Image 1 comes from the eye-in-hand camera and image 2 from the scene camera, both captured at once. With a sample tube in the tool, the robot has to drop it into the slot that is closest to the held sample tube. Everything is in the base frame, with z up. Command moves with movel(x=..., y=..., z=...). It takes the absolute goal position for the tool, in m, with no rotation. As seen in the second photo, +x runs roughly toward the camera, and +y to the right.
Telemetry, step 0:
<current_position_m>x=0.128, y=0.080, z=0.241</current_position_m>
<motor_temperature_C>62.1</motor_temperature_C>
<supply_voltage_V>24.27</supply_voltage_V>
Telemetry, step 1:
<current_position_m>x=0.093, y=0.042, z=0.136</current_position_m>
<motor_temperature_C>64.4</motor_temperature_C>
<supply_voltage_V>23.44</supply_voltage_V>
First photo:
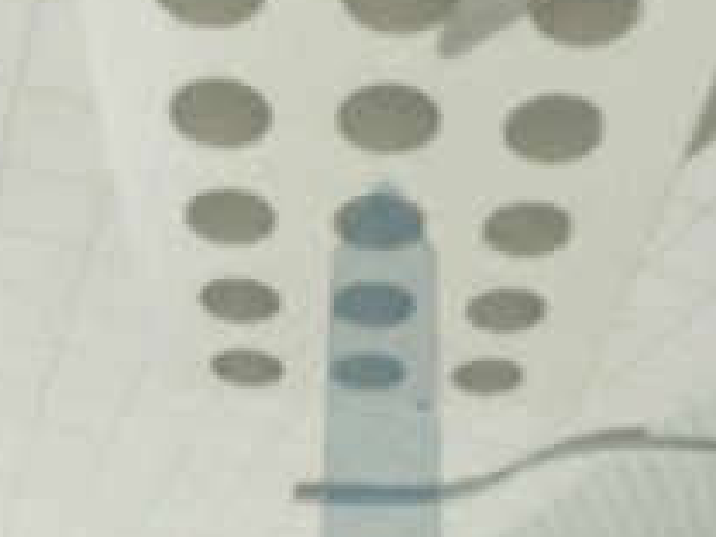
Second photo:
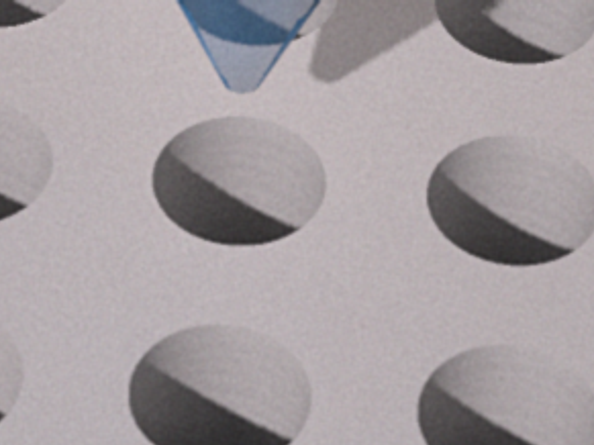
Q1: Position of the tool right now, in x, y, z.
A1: x=0.093, y=0.042, z=0.136
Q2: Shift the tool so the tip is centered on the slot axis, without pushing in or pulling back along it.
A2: movel(x=0.093, y=0.042, z=0.136)
